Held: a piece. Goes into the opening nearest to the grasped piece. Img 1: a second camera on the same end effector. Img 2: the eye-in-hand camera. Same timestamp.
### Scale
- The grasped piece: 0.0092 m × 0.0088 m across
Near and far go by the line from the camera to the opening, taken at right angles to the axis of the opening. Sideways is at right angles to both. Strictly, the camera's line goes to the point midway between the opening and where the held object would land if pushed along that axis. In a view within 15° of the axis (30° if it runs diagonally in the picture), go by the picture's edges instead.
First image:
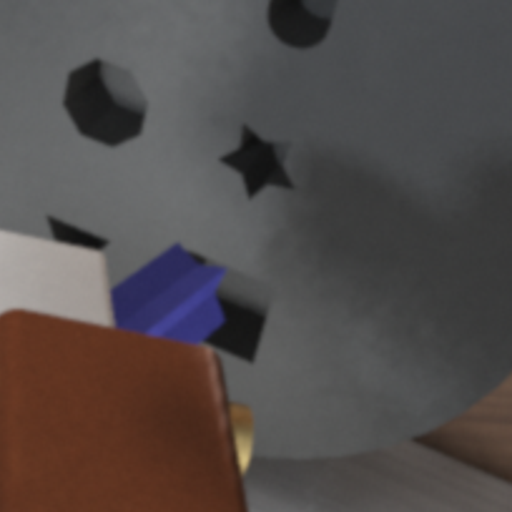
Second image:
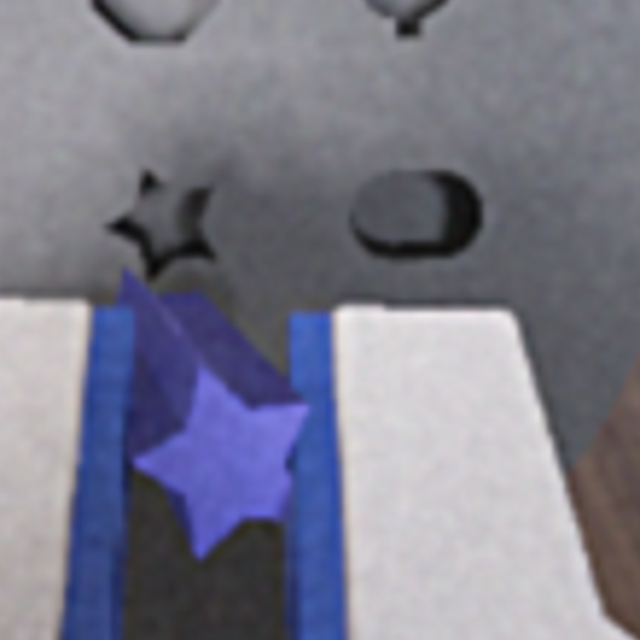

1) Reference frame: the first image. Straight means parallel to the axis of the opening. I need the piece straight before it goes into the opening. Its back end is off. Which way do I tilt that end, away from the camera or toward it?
Away from the camera.
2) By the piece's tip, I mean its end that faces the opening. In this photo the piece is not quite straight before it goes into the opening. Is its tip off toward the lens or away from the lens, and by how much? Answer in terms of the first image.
Away from the lens, 7°
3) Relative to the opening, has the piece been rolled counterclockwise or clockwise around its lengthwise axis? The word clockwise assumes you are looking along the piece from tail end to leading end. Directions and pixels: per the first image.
clockwise
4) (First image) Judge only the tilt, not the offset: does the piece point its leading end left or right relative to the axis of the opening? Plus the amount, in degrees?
right, 6 degrees
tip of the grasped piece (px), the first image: (189, 287)
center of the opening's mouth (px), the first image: (259, 162)
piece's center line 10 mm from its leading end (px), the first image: (151, 317)
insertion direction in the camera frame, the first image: [0.46, -0.35, 0.81]
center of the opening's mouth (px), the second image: (165, 225)
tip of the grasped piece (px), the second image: (143, 331)
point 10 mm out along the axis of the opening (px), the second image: (157, 241)
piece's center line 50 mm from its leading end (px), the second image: (226, 456)
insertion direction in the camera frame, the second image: [0.04, -0.01, 1.00]
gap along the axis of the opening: 30.8 mm
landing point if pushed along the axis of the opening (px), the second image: (170, 266)
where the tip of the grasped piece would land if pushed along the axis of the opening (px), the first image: (287, 171)
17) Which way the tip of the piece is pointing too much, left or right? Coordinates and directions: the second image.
It points too much to the left.
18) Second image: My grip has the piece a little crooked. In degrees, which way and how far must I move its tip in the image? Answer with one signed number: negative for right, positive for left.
-9°
